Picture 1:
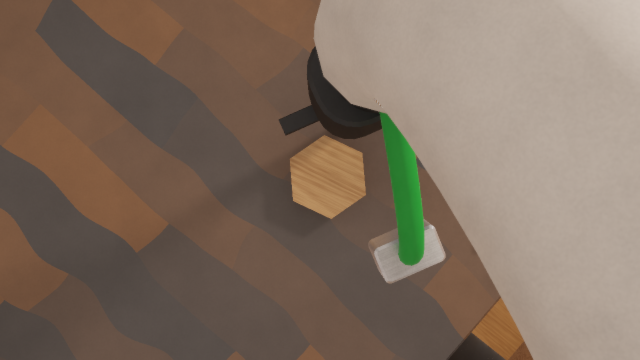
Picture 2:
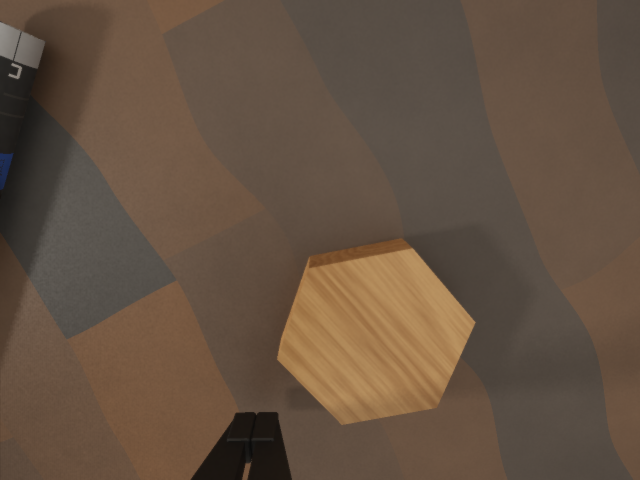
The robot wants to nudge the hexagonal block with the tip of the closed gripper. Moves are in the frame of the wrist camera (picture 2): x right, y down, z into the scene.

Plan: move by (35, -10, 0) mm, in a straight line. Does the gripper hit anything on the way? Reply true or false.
true

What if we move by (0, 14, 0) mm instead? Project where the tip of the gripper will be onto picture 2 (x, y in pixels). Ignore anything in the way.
(257, 460)
